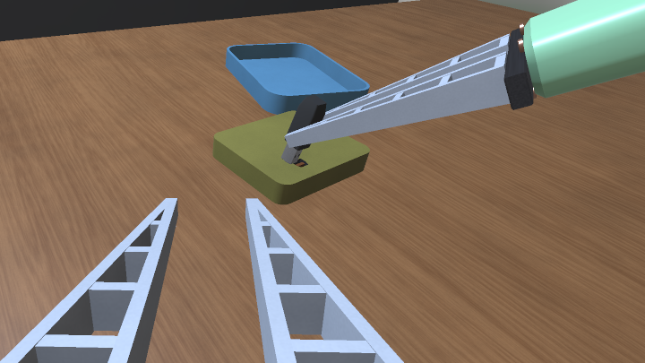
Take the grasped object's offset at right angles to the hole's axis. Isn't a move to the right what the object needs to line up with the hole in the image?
Yes
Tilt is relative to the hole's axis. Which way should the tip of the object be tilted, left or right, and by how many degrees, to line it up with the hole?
Right, 11 degrees
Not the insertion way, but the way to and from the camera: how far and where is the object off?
3 mm too close to the camera
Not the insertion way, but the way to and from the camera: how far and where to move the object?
3 mm farther from the camera
